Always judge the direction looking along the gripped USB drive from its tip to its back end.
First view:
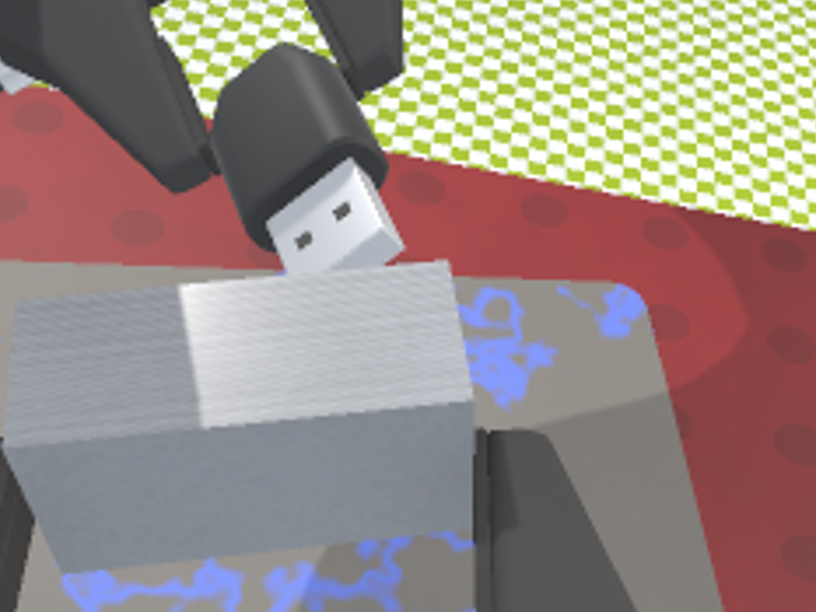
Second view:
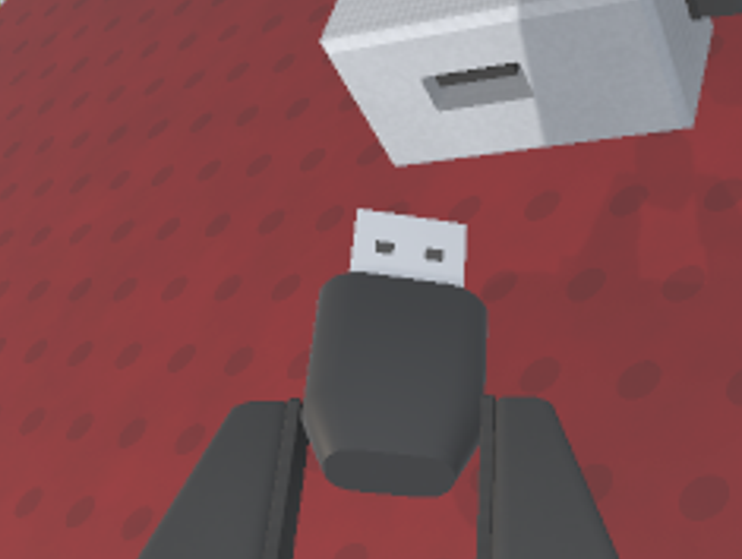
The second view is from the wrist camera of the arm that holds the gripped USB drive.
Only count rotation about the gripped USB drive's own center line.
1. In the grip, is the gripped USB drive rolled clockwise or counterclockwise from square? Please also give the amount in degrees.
Counterclockwise, 12°
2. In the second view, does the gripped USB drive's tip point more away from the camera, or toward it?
Away
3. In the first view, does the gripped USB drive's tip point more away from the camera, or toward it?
Toward
